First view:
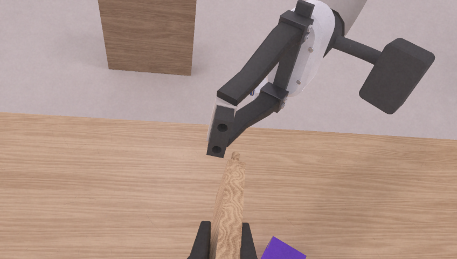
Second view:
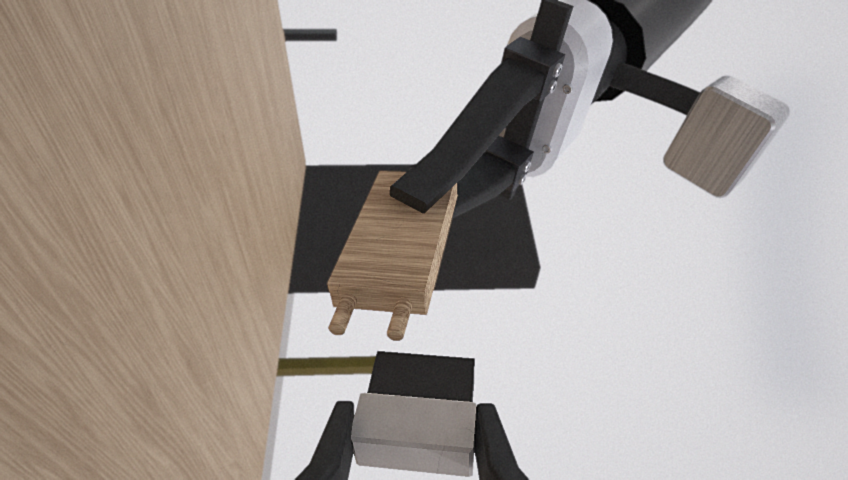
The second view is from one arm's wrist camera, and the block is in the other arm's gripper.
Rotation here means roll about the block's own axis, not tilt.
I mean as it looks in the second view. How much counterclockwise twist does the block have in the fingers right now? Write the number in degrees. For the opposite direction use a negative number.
12.8
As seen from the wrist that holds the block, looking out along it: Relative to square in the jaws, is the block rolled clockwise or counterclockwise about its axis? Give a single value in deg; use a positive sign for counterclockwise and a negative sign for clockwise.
-12.8
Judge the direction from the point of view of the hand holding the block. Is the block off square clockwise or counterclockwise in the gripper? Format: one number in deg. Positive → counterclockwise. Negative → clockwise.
-12.8
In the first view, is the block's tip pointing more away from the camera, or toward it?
Away
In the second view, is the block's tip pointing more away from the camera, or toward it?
Toward
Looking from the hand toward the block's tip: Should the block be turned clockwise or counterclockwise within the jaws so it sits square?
Counterclockwise
